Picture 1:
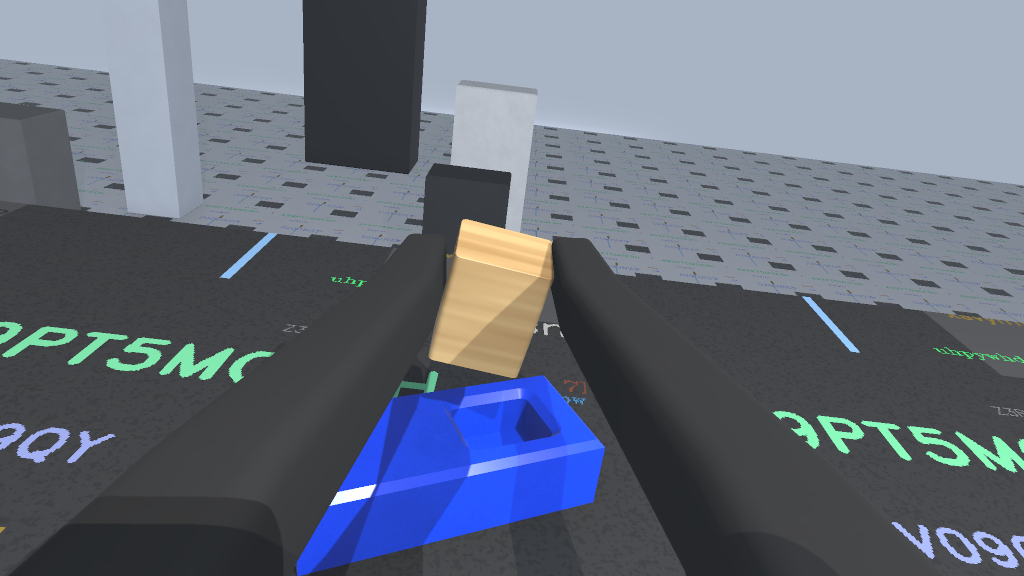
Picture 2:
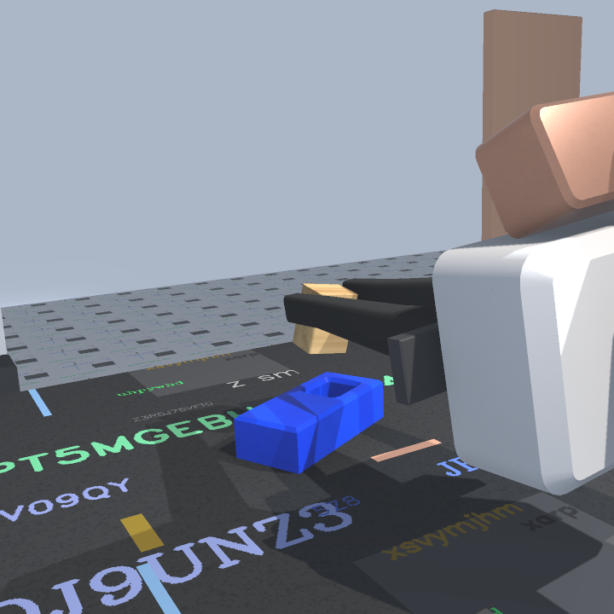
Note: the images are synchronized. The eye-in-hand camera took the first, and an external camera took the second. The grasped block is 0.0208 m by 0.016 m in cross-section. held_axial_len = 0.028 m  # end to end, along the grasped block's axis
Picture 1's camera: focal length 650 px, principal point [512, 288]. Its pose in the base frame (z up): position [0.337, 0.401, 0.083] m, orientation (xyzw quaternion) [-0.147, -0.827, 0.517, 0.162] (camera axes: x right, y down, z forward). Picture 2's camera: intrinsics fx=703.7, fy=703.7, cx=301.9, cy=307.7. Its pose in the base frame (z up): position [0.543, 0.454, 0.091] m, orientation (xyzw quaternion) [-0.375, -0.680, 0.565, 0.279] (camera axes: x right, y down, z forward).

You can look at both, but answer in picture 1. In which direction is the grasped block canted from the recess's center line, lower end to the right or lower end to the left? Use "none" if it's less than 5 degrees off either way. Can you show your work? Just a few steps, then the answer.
Lower end at [475, 346]
20 mm back along its center line: [496, 278]
If it were straight, that would be at [483, 268]
The difference has a component of 14.5 px to the right
At about 4.54 px/mm, that's 14.5 / 4.54 = 3.2 mm
Its tail end leans asin(3.2 / 20) = 9° that way, so its lower end points to the left
Final answer: left
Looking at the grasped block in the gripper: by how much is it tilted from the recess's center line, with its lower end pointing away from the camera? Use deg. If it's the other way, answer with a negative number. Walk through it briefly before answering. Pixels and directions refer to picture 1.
If it were straight, the grasped block would be seen about 60° from end-on
It's seen about 51° from end-on
Its tail end leans 60 - 51 = 9° nearer to the camera, so its lower end points further from the camera
Final answer: 9
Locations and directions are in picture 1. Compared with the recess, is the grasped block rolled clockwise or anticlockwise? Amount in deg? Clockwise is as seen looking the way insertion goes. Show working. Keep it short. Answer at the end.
Across its lower end, its midline runs from [432, 337] to [518, 356]
Matched to the recess, that would run from [433, 349] to [514, 344]
So it's rolled about 24° clockwise
Final answer: clockwise, 24 degrees
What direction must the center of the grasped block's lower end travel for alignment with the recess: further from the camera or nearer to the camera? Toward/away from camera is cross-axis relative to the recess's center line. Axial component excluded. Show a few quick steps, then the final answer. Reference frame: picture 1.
Picture 1: lower end at [475, 346], recess at [501, 416]
Picture 2: lower end at [319, 347], recess at [331, 386]
Let g be the gap along the axis, d the offset away from picture 1's camera, and s the offset to the right in picture 1
s ≈ -8.4 mm
In picture 1 it looks 15.1 mm out along the axis: 0.81 g + 0.58 d + 0.02 s = 15.1
In picture 2 it looks -4.9 mm across the axis (right is positive): -0.51 d + 0.86 s = -4.9
Solving: g = 22.1 mm, d = -4.6 mm
Final answer: further
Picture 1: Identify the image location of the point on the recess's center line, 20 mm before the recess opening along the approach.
[510, 349]
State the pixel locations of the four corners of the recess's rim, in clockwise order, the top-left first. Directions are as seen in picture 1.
[448, 403], [526, 391], [556, 430], [473, 445]
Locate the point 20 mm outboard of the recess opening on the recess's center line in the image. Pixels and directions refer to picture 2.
[329, 346]
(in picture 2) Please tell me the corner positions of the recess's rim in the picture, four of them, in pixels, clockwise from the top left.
[302, 390], [328, 377], [358, 382], [334, 396]
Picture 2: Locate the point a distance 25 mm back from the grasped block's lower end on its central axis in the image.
[329, 295]
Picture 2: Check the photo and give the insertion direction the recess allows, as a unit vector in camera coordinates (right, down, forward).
[0.04, 0.98, 0.21]
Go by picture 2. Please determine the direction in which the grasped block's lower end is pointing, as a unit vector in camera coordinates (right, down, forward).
[-0.18, 0.95, 0.27]
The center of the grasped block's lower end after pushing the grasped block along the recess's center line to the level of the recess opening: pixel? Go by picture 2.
[320, 392]
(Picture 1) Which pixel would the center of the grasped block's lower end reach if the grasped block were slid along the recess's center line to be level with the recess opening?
[467, 423]
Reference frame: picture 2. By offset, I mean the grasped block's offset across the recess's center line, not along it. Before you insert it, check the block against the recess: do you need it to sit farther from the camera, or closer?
Farther
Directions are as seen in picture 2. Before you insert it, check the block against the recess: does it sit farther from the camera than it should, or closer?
Closer
